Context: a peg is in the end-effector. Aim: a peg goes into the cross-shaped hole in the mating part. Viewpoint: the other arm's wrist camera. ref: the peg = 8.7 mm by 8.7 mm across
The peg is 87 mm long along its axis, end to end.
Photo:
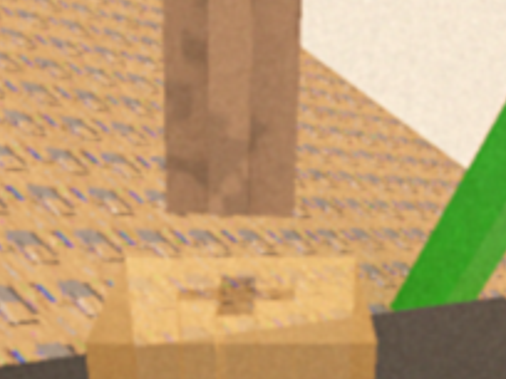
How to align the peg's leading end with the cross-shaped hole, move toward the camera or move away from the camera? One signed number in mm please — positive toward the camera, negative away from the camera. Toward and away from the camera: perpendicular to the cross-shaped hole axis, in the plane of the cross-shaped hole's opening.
-3

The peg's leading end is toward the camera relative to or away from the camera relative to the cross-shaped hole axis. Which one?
Toward

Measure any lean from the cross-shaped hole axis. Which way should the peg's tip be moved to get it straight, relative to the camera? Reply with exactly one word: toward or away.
away

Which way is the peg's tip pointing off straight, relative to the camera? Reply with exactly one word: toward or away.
toward

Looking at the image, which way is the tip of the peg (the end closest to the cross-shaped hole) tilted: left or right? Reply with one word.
left

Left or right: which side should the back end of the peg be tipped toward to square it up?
Left
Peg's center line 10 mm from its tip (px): [232, 46]
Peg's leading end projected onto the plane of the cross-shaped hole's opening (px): [233, 307]
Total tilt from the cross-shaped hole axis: 14°
